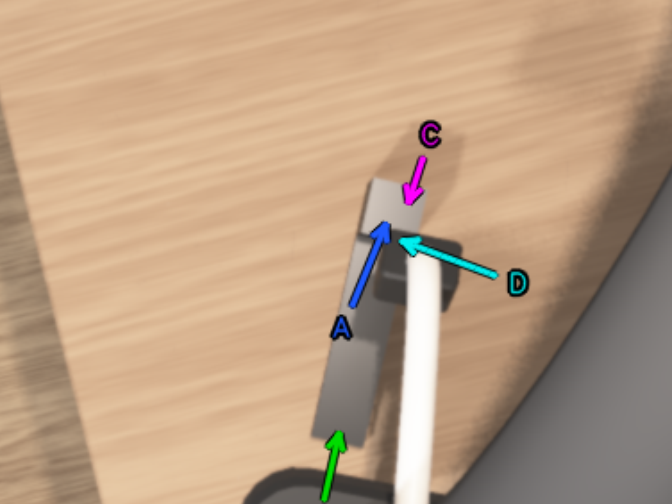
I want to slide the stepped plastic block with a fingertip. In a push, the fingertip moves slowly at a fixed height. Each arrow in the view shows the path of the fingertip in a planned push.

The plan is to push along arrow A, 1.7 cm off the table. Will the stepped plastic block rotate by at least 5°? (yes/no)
no
